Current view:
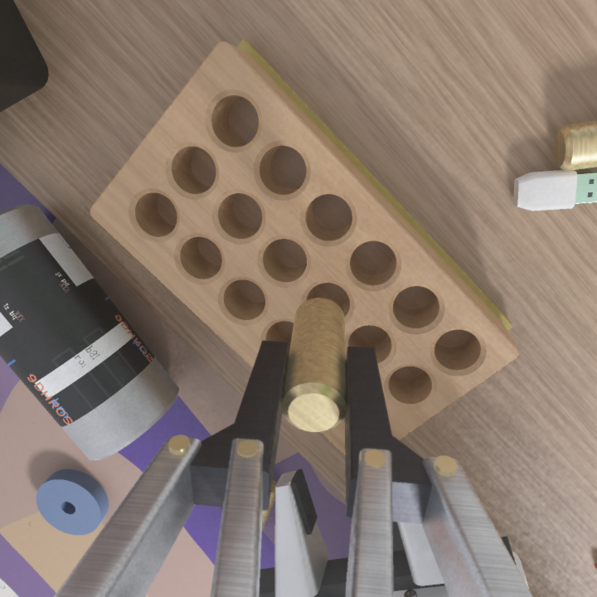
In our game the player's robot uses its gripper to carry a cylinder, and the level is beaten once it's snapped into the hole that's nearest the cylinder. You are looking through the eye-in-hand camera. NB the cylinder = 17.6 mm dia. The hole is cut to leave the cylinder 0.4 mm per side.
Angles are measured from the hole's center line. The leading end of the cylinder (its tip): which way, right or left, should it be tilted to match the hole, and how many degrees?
Right, 7°
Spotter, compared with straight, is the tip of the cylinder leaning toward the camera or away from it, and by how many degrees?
Toward the camera, 8°
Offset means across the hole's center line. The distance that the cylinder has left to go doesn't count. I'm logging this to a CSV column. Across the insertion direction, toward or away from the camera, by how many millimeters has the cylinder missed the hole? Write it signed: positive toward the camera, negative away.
6
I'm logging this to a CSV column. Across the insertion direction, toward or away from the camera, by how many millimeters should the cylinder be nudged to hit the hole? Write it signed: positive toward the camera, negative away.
-6
